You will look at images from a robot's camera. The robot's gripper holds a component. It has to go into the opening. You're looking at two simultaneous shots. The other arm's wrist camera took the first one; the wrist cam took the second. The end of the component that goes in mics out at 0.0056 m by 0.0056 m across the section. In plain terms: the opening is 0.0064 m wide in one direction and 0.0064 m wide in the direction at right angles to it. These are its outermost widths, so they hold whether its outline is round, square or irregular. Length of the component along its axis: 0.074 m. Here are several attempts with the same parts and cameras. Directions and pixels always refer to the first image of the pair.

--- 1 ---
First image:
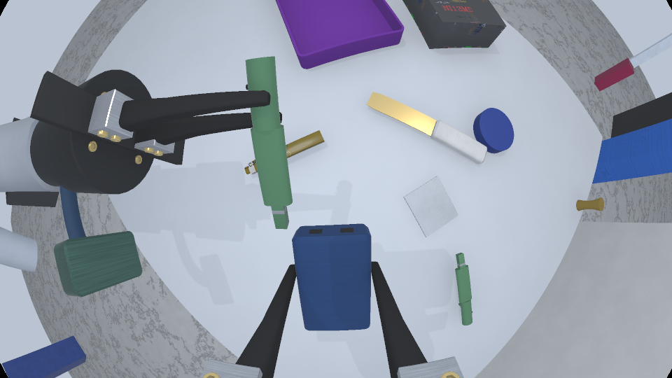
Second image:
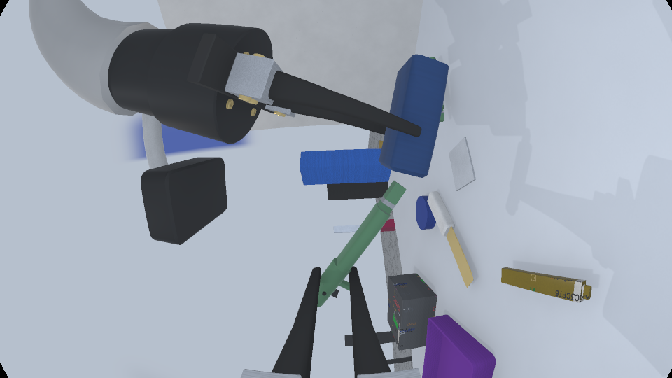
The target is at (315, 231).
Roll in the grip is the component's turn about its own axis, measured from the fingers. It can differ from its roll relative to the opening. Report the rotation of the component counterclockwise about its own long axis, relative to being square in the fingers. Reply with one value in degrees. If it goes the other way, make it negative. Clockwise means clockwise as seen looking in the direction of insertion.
0

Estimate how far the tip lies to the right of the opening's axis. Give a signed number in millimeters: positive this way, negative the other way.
-16

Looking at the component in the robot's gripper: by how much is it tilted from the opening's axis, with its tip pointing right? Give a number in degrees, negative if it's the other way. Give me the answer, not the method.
2

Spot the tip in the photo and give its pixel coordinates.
(282, 225)

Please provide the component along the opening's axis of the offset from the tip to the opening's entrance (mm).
5

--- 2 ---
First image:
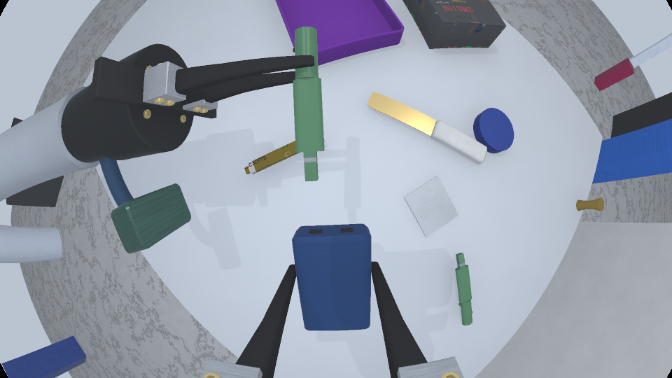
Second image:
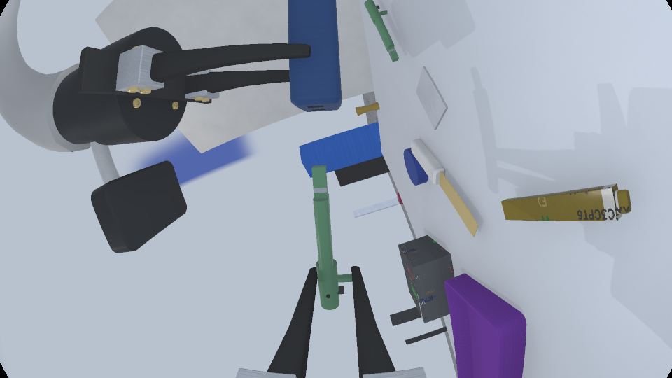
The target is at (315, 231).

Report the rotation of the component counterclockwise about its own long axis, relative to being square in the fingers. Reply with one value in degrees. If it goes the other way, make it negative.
0

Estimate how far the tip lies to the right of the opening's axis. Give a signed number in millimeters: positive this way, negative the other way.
0

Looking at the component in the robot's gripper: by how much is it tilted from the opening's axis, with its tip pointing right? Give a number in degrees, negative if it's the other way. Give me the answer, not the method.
0

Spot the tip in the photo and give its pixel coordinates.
(312, 180)

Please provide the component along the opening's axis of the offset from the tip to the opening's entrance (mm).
25

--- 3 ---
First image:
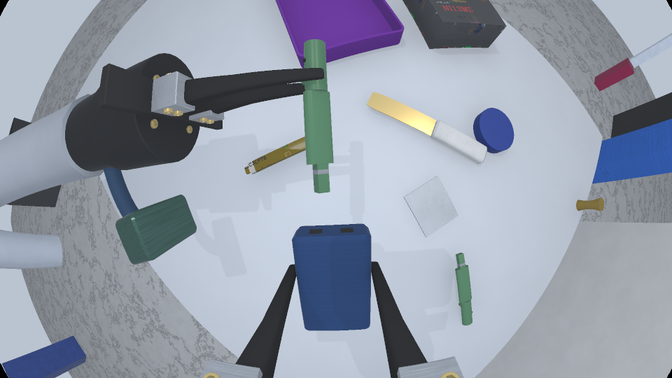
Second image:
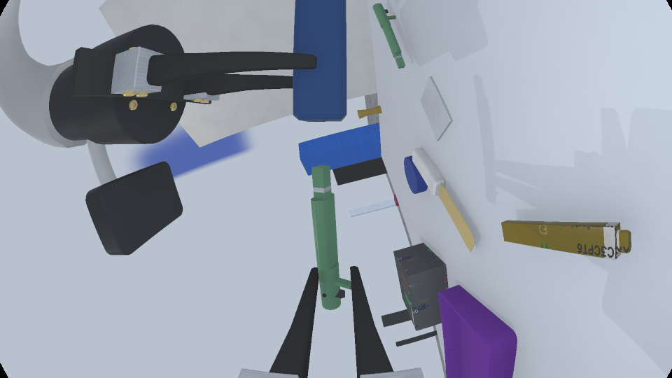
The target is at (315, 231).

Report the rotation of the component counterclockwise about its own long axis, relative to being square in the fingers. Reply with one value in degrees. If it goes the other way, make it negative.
30

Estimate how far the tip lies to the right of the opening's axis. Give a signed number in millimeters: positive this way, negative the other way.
4

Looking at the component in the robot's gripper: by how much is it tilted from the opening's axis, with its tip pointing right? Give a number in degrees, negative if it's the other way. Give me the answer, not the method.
0

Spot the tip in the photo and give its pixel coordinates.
(322, 192)

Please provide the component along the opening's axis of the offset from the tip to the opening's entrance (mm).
19

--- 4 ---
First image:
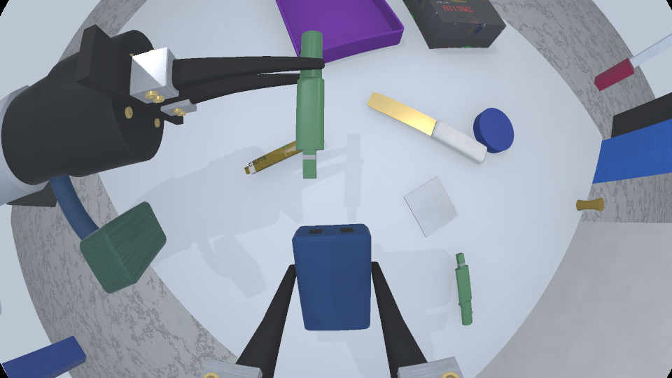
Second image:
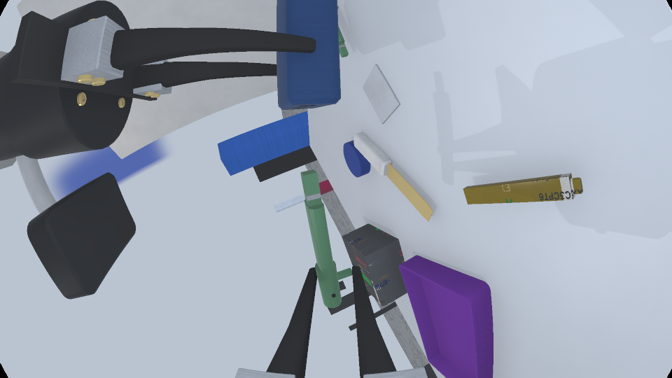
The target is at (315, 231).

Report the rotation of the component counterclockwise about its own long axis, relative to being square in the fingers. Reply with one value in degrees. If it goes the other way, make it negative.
-21

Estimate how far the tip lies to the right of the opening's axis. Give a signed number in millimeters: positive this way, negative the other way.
-1

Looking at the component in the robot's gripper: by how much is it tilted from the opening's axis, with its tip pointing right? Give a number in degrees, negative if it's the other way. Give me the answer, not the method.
-3

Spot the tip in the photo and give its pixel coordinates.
(309, 178)

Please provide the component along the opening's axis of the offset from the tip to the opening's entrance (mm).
26

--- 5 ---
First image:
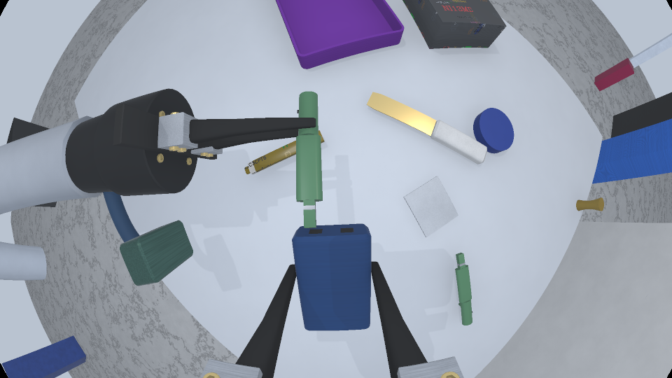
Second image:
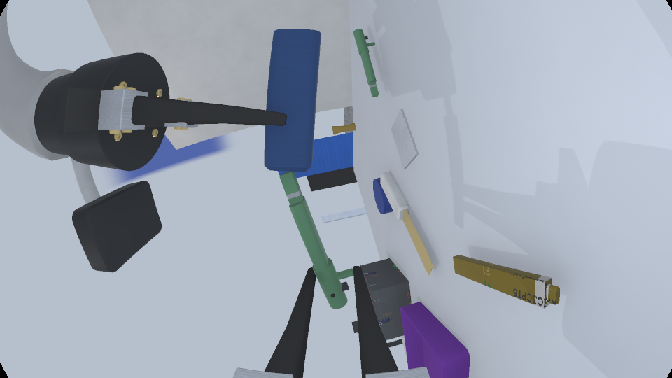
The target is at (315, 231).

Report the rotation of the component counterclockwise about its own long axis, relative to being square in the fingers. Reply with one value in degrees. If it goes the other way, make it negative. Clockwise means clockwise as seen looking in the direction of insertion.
-3

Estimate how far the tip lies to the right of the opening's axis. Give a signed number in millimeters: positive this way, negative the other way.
-2

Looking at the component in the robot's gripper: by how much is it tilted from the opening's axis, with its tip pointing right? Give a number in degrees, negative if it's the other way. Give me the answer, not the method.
-3

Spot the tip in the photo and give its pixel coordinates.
(310, 227)

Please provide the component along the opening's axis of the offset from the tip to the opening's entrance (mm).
2

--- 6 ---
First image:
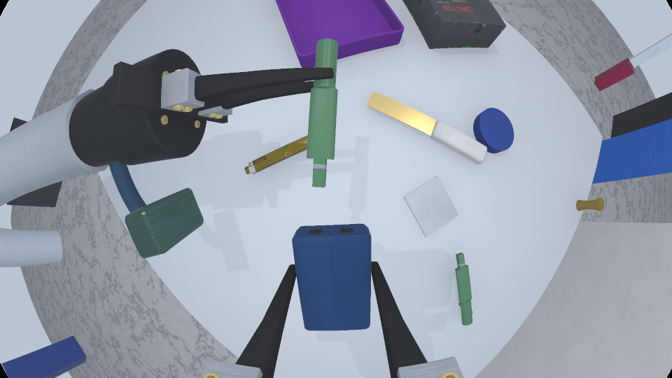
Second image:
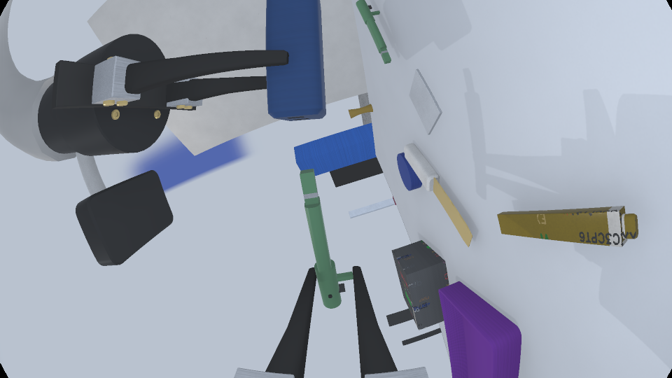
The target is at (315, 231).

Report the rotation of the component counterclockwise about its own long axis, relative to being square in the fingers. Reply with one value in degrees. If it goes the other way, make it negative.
-5

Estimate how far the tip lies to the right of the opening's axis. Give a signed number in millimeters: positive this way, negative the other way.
3

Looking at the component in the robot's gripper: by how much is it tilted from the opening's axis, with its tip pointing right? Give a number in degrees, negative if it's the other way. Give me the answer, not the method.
-6

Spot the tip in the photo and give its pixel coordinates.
(319, 186)

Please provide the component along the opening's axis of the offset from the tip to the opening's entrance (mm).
22
